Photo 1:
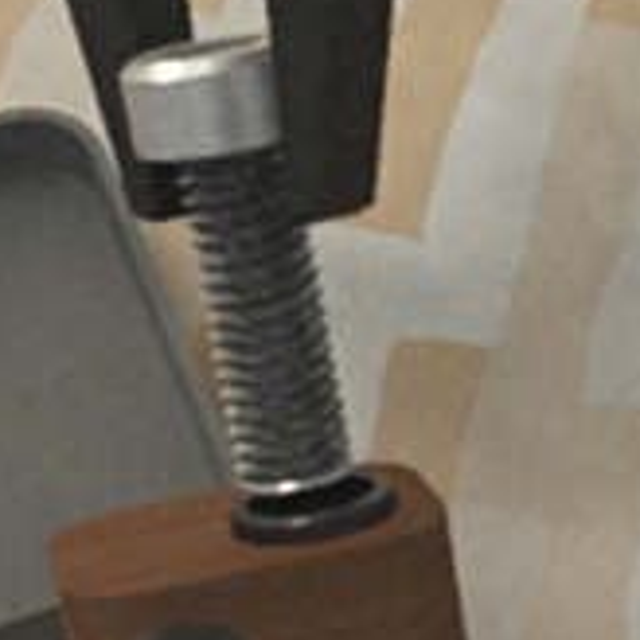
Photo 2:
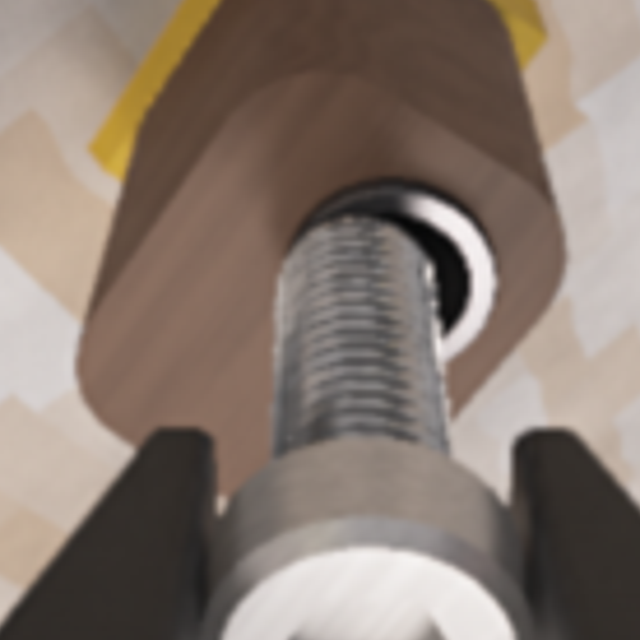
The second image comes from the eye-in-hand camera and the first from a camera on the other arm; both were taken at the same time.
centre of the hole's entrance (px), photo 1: (310, 495)
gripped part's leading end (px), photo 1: (297, 476)
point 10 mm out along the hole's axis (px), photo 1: (297, 422)
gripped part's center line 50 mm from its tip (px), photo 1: (225, 102)
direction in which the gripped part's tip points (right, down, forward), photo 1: [0.17, 0.94, 0.30]
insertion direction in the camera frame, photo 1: [0.15, 0.95, 0.27]
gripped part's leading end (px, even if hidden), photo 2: (355, 283)
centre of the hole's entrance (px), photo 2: (390, 287)
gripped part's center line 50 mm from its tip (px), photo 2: (365, 601)
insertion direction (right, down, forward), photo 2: [0.03, -0.49, 0.87]
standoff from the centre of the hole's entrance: 1.8 mm
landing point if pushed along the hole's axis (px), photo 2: (355, 274)
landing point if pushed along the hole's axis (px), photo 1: (299, 489)

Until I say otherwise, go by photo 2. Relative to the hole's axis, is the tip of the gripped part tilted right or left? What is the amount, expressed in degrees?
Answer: 0°

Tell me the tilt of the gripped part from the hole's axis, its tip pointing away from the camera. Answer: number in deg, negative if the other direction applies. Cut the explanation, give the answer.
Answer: -2

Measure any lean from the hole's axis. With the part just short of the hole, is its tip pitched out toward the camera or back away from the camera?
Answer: Out toward the camera

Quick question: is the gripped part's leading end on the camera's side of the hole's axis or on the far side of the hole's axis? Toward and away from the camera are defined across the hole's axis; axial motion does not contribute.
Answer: camera's side

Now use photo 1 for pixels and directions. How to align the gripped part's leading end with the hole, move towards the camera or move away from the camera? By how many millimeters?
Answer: towards, 3.7 mm
